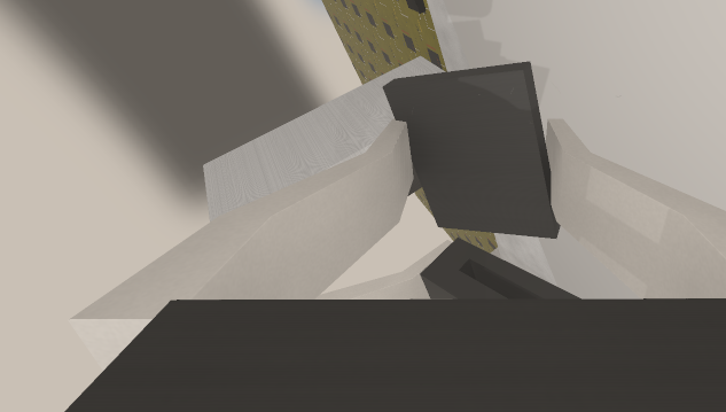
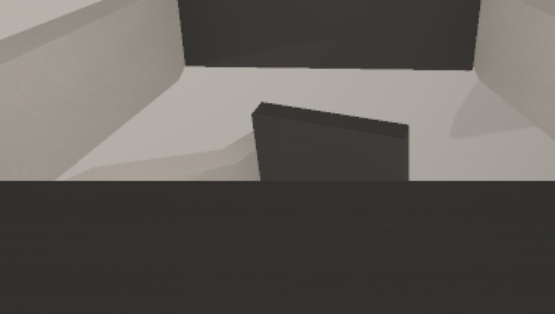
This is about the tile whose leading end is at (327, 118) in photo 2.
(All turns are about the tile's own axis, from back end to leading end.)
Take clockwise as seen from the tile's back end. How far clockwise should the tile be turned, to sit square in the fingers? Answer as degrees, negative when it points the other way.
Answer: -23
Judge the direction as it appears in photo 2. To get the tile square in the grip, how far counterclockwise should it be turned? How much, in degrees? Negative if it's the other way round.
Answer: -23
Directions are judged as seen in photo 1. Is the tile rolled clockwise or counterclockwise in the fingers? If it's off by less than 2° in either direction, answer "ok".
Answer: Clockwise
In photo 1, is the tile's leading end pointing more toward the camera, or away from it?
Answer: Away
